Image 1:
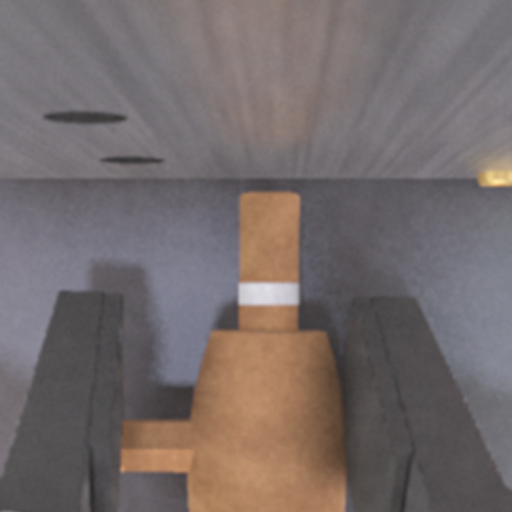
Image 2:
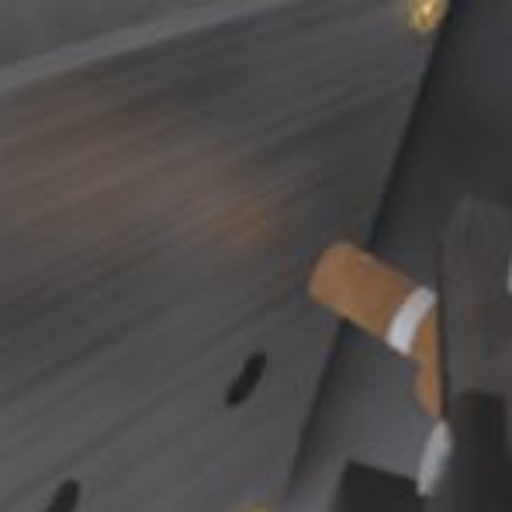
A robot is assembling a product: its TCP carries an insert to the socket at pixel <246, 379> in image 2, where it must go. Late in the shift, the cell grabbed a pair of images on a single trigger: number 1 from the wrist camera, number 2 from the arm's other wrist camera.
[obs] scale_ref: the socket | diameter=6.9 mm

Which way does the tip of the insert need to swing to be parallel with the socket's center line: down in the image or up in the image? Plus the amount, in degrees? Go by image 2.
0.0°
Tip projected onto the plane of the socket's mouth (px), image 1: (270, 164)
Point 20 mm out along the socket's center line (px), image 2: (401, 479)
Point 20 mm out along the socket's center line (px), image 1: (131, 348)
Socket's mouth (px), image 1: (132, 160)
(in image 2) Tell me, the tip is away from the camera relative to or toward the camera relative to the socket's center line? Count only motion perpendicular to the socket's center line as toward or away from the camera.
Toward
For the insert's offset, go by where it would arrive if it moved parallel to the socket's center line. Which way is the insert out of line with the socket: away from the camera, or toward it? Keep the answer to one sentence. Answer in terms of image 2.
It is out of line toward the camera.
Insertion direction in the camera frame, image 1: [0.01, -1.00, -0.04]
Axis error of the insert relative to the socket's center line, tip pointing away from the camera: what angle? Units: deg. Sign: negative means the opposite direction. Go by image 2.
0.0
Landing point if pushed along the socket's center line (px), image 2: (302, 253)
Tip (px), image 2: (328, 268)
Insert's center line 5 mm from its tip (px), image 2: (368, 292)
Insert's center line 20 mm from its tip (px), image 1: (267, 377)
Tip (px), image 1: (269, 194)
